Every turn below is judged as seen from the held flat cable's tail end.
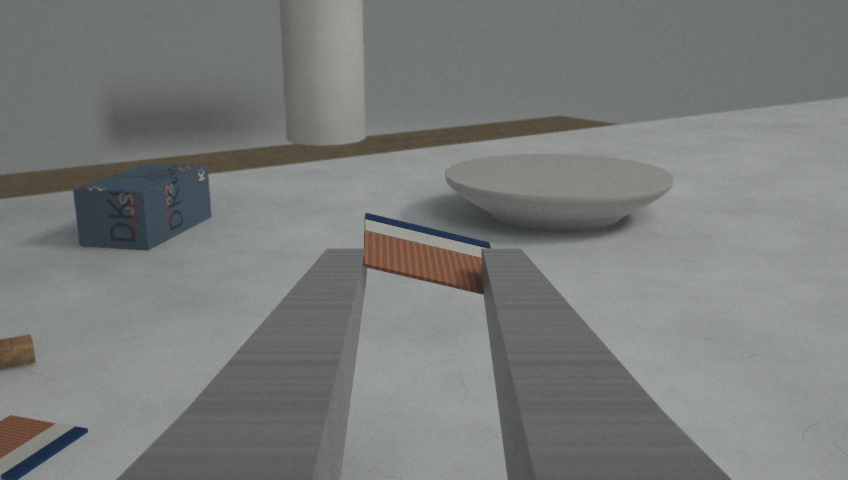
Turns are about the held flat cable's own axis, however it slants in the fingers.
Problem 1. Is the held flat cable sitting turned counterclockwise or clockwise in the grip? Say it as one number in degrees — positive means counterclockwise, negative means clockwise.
-15.5
